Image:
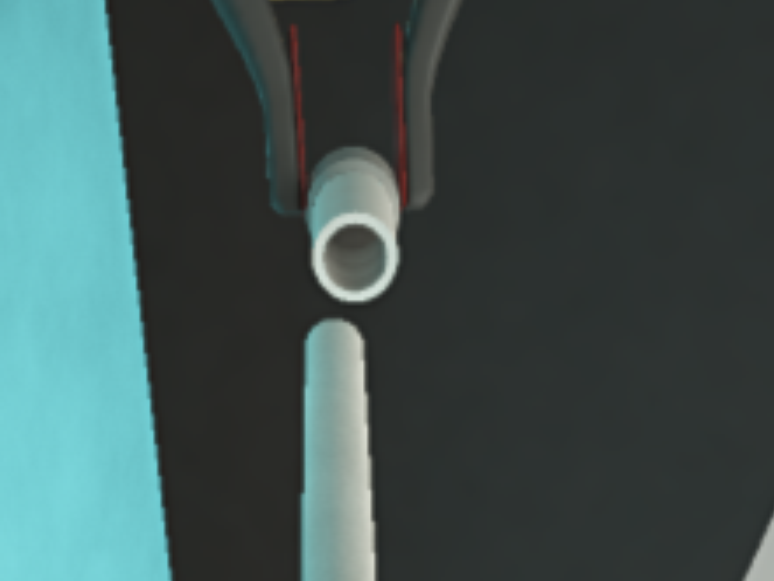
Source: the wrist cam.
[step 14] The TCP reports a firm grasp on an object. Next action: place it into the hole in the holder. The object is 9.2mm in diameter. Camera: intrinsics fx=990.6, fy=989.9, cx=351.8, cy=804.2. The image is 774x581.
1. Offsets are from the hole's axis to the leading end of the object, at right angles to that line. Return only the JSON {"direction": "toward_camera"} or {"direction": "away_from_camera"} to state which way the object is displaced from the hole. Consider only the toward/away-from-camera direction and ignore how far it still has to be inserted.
{"direction": "away_from_camera"}
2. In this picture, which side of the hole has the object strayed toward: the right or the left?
It has strayed toward the left.
